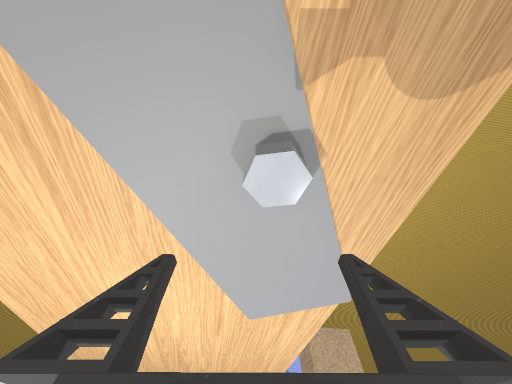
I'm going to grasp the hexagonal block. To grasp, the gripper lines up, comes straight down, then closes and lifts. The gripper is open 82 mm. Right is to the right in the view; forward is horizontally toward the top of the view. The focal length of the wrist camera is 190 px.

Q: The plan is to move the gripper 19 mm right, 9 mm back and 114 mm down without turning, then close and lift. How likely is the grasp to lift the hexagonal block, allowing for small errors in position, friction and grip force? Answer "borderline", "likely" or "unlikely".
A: likely

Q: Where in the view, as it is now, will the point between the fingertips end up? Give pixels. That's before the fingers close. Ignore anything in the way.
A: (275, 169)

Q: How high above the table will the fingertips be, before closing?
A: 14 mm

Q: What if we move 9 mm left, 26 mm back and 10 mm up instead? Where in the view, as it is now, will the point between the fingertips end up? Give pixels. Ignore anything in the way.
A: (239, 305)

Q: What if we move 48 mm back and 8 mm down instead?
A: (256, 293)
